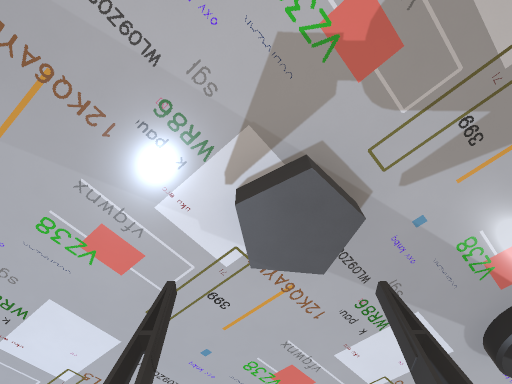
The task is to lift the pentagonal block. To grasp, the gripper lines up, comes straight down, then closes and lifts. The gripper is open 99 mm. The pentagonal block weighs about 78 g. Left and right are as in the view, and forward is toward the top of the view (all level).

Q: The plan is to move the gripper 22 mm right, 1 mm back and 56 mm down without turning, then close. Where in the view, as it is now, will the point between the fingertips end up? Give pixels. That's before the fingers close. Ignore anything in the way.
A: (303, 223)

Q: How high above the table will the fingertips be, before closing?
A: 10 mm

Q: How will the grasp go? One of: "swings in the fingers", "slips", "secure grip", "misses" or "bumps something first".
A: secure grip

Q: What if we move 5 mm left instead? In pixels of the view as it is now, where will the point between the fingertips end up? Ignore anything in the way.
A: (266, 287)

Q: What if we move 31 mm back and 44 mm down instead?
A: (270, 272)

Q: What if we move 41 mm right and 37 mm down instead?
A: (340, 240)

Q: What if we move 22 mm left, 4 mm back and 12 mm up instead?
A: (231, 313)
